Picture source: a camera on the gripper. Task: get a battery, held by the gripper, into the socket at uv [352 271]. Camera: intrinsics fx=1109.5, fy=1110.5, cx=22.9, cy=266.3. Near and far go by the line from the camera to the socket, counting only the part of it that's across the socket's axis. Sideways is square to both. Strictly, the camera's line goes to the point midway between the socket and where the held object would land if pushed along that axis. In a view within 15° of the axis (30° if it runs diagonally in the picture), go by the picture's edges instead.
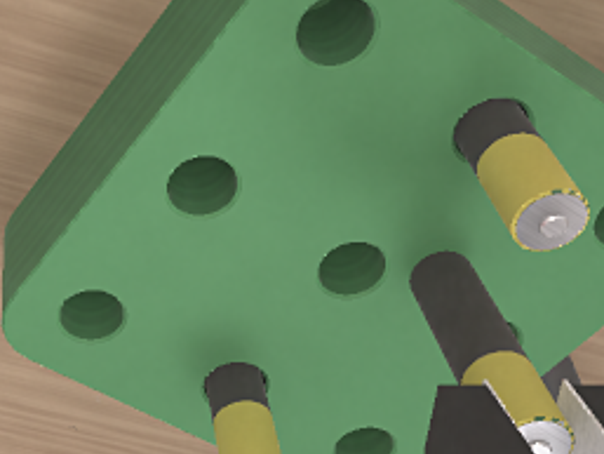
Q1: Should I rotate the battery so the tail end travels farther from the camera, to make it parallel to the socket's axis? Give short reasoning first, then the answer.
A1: If it were straight, the battery would be seen about 43° from end-on
It's seen about 37° from end-on
Its tail end leans 43 - 37 = 6° closer to the camera, so its tip points farther from the camera
=> Yes
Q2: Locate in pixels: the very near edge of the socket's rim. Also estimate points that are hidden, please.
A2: [341, 247]
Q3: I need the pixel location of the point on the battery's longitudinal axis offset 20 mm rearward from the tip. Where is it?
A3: [478, 345]
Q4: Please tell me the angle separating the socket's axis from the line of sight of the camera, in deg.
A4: 41
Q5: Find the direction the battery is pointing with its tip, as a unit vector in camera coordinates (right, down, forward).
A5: [0.03, -0.52, 0.85]
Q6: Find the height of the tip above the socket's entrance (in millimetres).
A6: 1.5
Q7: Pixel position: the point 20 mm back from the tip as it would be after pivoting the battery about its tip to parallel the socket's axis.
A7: [478, 356]
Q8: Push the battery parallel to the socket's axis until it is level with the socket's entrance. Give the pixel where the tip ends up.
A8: [437, 270]
